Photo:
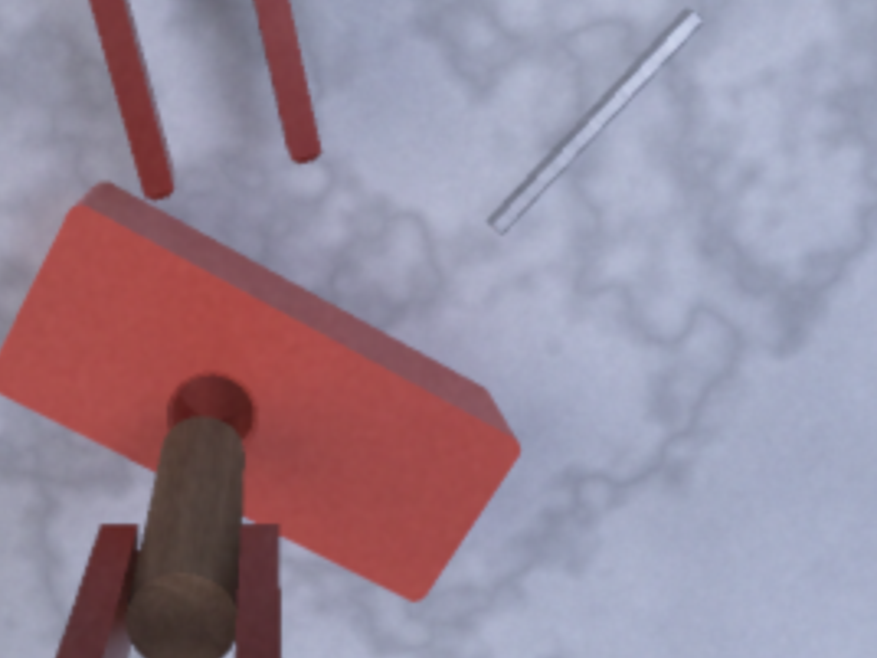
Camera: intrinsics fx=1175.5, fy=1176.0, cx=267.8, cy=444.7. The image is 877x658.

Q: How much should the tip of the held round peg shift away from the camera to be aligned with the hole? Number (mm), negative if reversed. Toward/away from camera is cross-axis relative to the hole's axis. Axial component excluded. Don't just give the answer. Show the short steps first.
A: Leading end at (202,456), hole at (212,416)
Gap along the axis ≈ 11.9 mm
Pushed straight in, it lands at (206,432)
Its miss has a component of 16.7 px away from the camera
Scale that way ≈ 5.37 px/mm
Offset = 16.7 / 5.37 = 3.1 mm
Final answer: -3.1
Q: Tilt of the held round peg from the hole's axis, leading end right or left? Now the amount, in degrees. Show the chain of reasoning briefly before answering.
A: Leading end at (202,456)
50 mm back along its center line: (184,604)
If it were straight, that would be at (182,594)
The difference has a component of 3.2 px right
At about 7.88 px/mm, that's 3.2 / 7.88 = 0.4 mm
Its back end leans asin(0.4 / 50) = 0° that way
Final answer: 0°
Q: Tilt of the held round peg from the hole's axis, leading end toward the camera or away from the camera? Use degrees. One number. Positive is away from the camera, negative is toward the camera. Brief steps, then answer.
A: If it were straight, the held round peg would be seen about 21° from end-on
It's seen about 22° from end-on
Its back end leans 22 - 21 = 1° away from the camera, so its leading end points toward the camera
Final answer: -1
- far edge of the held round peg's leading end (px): (197,494)
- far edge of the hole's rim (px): (207,454)
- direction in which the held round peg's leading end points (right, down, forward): [-0.01, -0.37, 0.93]
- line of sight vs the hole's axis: 19°
